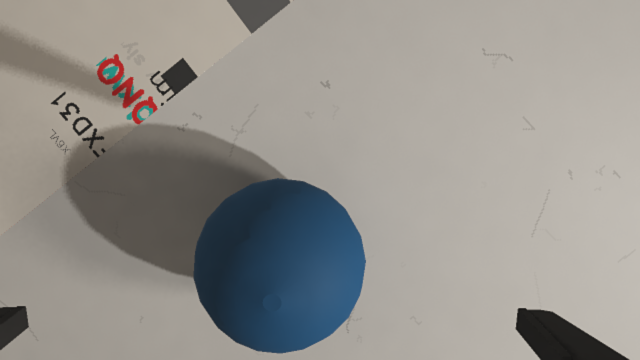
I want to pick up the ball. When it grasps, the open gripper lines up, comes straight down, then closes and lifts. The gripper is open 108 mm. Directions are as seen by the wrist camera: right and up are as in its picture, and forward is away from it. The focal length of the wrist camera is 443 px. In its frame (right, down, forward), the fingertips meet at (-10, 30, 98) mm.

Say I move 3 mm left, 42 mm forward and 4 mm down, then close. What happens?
It slips out of the fingers as they lift.
